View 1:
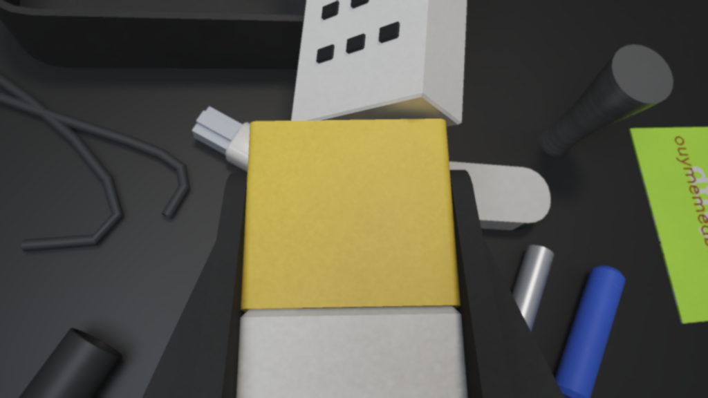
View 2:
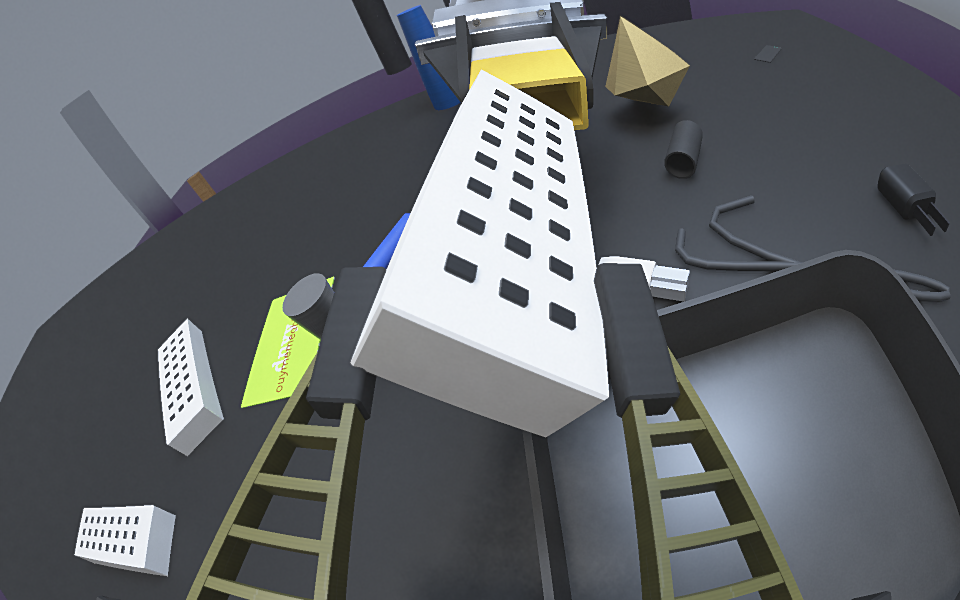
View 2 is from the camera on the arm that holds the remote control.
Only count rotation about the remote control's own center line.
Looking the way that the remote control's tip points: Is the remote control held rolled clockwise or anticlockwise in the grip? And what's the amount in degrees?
30° clockwise
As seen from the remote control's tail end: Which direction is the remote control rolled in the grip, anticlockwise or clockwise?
clockwise
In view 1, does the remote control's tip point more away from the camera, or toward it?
toward
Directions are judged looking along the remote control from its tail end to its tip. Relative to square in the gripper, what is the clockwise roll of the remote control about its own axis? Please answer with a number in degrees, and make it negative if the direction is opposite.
30
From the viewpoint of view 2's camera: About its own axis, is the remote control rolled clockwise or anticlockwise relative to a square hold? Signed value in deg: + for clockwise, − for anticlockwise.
30
